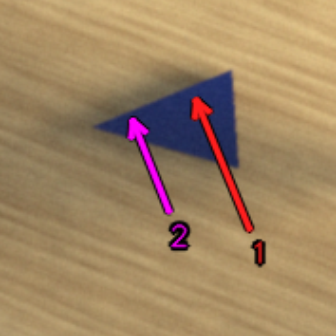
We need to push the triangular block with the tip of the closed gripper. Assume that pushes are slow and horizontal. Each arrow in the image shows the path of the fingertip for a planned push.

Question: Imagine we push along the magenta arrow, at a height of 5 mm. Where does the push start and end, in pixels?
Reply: From (169, 211) to (132, 120)

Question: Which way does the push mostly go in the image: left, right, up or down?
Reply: up

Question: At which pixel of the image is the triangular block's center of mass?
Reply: (187, 122)

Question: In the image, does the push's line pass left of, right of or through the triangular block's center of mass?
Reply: Left of it

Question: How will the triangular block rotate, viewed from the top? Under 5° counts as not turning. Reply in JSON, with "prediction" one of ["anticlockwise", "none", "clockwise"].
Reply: {"prediction": "clockwise"}
